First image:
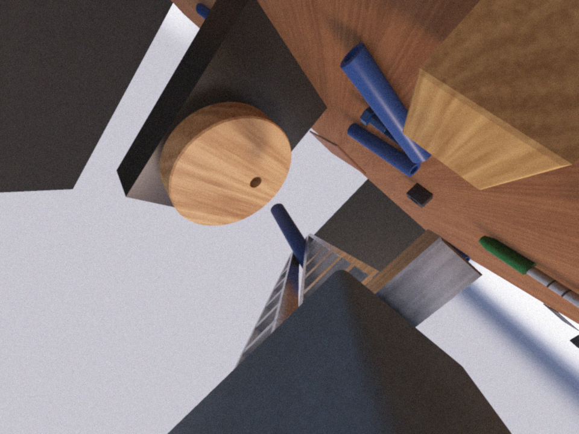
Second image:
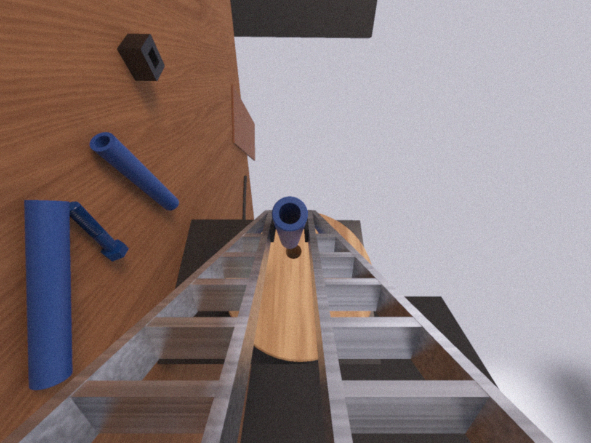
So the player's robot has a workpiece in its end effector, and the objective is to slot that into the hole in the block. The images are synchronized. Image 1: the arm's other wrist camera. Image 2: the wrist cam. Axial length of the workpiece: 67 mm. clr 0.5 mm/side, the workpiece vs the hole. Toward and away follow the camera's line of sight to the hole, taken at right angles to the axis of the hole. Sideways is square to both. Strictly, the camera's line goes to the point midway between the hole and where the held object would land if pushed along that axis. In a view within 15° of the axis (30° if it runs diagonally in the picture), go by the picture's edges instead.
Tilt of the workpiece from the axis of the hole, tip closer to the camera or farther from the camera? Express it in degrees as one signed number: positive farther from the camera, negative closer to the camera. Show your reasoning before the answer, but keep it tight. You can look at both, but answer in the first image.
If it were straight, the workpiece would be seen about 58° from end-on
It's seen about 43° from end-on
Its back end leans 58 - 43 = 15° closer to the camera, so its tip points farther from the camera
So: +15
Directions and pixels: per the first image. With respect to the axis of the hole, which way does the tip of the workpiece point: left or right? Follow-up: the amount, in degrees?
6° right
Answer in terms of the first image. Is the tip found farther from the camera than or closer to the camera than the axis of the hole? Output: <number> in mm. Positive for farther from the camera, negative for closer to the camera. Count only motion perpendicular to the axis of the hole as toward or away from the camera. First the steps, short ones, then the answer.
The first image: tip at (277, 209), hole at (255, 182)
The second image: tip at (289, 239), hole at (293, 251)
Let g be the gap along the axis, d the offset away from the first image's camera, and s the offset to the right in the first image
s ≈ -0.3 mm
In the first image it looks 27.0 mm out along the axis: 0.76 g + 0.65 d = 27.0
In the second image it looks 7.1 mm out along the axis: 0.35 g + 0.89 d + 0.29 s = 7.1
Solving: g = 43.1 mm, d = -8.9 mm
So: -8.9
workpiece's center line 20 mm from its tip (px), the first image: (286, 224)
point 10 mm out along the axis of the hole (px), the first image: (261, 189)
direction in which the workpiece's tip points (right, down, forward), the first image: [-0.39, -0.61, 0.69]
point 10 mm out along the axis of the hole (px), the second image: (293, 246)
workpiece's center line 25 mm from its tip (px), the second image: (289, 233)
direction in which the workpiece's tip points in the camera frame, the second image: [-0.02, 0.20, 0.98]
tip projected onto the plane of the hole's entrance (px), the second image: (290, 261)
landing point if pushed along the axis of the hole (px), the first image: (251, 177)
